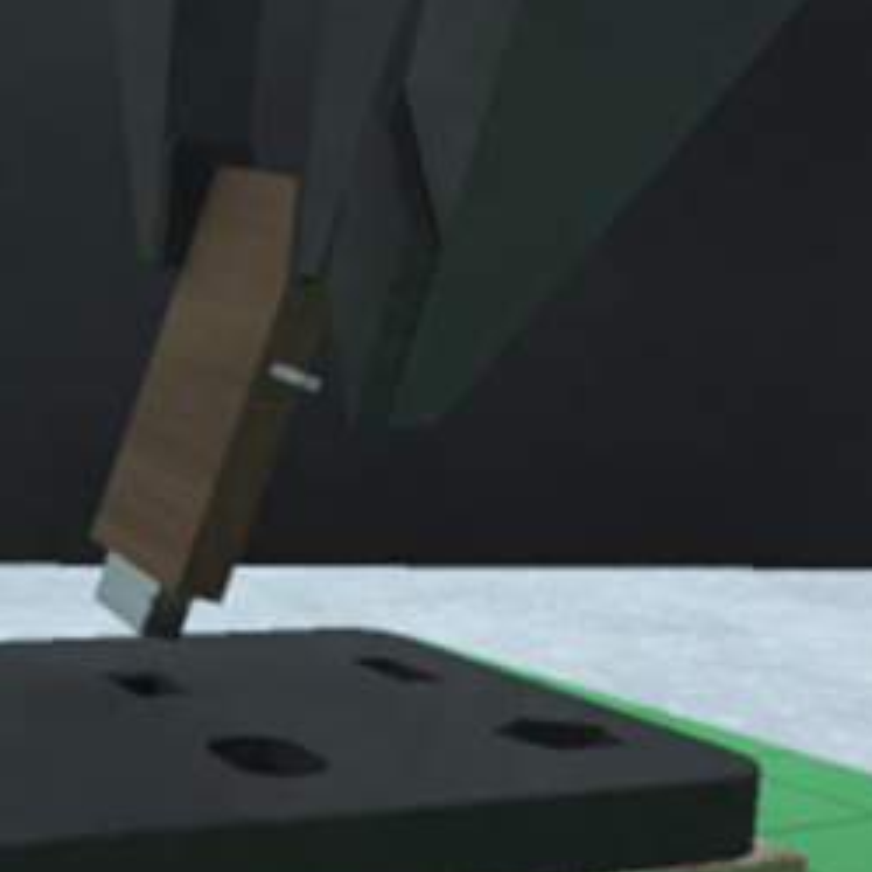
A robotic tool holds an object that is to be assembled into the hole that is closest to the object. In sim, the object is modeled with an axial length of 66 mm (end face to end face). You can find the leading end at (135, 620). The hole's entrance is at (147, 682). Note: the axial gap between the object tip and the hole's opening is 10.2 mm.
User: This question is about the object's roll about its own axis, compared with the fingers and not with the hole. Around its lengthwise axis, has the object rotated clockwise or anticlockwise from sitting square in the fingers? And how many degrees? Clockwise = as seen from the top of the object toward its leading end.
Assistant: Clockwise, 4.9 deg
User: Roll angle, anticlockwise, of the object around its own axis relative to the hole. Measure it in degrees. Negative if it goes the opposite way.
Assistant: +9.7
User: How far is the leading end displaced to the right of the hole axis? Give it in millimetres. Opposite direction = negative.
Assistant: -2.1
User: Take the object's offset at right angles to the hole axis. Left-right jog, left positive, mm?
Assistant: -2.1 mm
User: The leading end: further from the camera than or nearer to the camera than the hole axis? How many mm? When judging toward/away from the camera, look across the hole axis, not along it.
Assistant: Hard to tell from this view: somewhere between 8.0 mm nearer and 3.0 mm further. I'd look again from closer, or from another side.
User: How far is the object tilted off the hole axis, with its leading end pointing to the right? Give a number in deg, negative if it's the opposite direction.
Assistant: -17.8
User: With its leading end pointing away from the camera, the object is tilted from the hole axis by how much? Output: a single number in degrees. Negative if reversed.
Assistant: +2.6
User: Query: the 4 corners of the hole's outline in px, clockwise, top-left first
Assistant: (105, 672), (152, 670), (191, 692), (141, 695)
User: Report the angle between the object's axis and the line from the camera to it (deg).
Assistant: 78.1 deg
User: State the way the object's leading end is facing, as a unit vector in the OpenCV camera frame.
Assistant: [-0.33, 0.93, 0.18]
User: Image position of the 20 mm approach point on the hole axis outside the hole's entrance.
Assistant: (150, 550)
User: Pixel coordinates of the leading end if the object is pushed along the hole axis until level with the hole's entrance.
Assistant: (133, 688)
